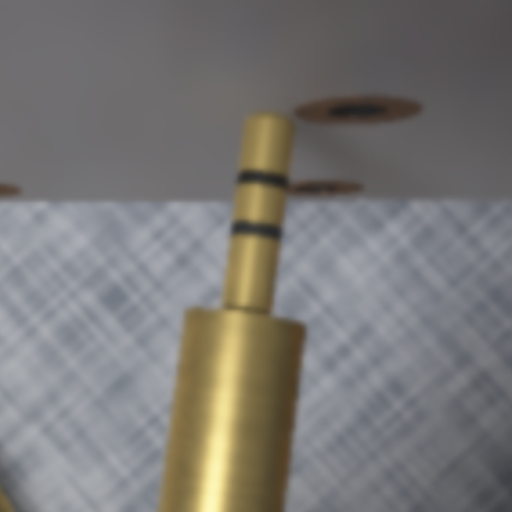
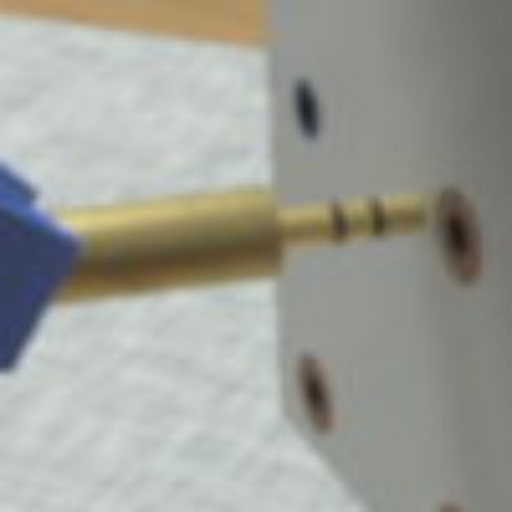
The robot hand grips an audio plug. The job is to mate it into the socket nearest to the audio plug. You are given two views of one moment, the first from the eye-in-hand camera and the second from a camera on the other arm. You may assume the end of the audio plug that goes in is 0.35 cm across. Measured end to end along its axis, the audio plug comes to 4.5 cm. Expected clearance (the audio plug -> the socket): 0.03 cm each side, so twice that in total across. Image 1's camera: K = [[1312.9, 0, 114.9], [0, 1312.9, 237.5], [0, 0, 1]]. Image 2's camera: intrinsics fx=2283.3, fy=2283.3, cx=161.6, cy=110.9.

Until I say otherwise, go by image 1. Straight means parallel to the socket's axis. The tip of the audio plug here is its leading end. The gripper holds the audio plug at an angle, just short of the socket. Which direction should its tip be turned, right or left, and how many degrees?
Left, 7.4 degrees

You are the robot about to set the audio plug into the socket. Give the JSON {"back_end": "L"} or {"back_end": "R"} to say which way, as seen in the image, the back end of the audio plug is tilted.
{"back_end": "L"}

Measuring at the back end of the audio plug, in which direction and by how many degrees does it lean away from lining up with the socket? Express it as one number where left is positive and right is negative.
+7.4°

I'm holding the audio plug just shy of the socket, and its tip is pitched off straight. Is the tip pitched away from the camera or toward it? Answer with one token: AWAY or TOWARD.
AWAY

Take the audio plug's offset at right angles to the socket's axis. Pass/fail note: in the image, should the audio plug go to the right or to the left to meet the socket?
To the right

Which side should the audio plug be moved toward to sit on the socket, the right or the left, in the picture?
right

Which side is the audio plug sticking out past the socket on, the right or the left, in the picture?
left
